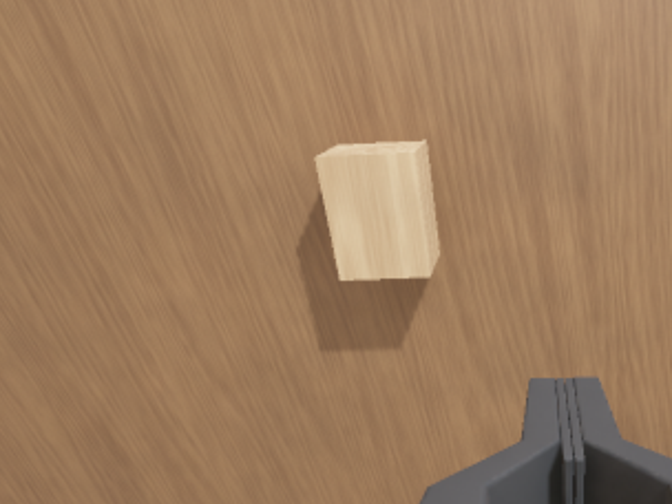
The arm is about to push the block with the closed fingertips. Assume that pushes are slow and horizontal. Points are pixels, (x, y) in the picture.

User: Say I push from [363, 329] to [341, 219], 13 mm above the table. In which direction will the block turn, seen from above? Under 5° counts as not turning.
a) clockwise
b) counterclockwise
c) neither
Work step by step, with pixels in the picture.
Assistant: In the picture, it goes mostly up.
The center of mass is at [383, 210].
The push's line passes left of the center of mass.
Pushing up, left of the center of mass, turns it clockwise.
Answer: a
